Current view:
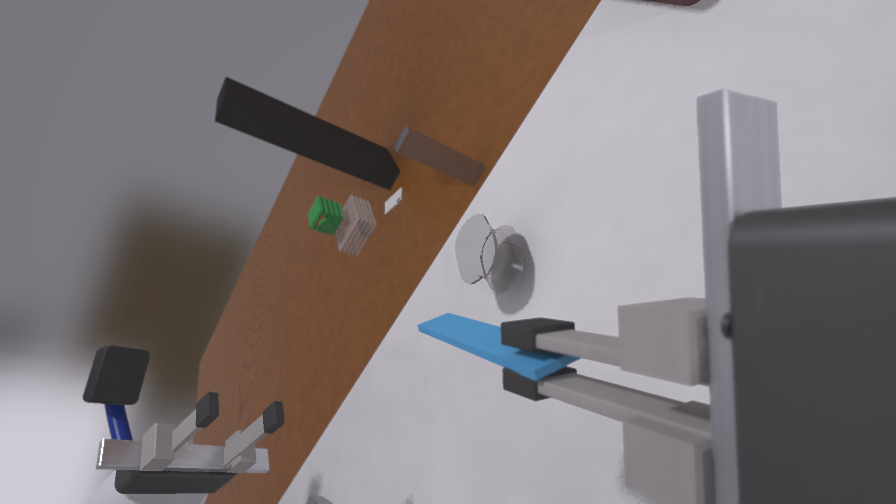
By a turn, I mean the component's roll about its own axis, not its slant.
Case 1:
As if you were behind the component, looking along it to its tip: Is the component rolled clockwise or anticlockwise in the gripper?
Anticlockwise
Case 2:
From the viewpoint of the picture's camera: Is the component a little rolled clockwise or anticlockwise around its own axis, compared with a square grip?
Anticlockwise
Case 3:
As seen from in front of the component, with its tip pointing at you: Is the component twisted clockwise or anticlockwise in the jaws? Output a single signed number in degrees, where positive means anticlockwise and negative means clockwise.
-16
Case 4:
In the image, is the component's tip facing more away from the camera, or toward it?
Away
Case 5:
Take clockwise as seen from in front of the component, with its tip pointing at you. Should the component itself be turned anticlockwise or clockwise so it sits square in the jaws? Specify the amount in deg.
Anticlockwise, 16 deg
